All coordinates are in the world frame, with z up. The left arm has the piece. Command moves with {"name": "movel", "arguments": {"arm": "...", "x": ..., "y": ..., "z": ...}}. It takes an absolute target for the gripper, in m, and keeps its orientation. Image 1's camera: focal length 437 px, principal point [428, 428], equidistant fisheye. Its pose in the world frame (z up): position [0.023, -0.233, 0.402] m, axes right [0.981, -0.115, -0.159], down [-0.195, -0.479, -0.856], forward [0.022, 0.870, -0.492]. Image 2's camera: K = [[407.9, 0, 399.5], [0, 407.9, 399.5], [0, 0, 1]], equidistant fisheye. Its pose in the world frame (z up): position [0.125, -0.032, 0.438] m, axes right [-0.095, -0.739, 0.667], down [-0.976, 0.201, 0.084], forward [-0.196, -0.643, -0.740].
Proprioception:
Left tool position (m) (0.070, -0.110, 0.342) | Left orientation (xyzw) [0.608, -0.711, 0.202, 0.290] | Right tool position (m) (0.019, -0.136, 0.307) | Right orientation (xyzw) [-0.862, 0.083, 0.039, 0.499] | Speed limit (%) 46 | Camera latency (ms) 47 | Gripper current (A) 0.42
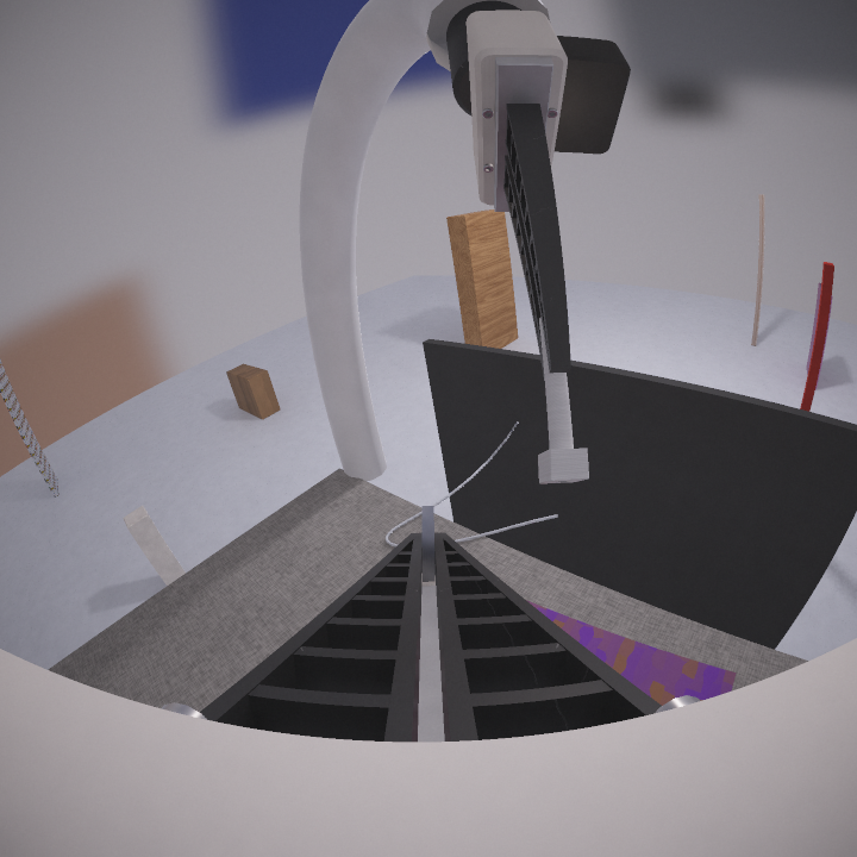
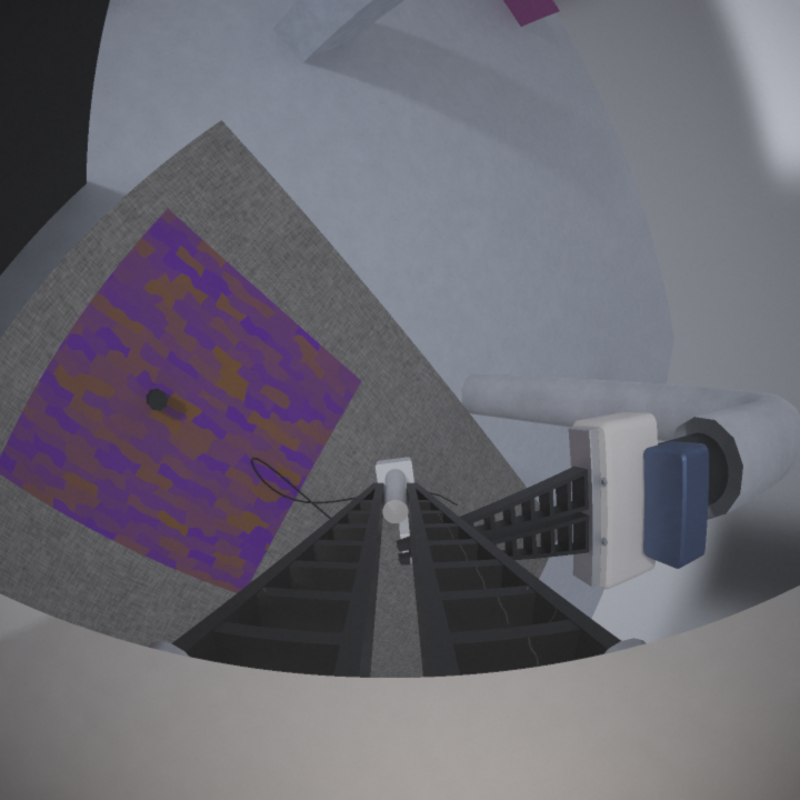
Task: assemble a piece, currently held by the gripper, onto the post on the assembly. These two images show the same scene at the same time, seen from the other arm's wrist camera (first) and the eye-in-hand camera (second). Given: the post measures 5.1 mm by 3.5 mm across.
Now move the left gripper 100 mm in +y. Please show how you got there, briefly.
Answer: Now at (0.070, -0.110, 0.342)
Move by (0.000, 0.100, 0.000)
x: 0.070 + 0.000 = 0.070
y: -0.110 + 0.100 = -0.010
z: 0.342 + 0.000 = 0.342
Answer: {"name": "movel", "arguments": {"arm": "left", "x": 0.070, "y": -0.010, "z": 0.342}}
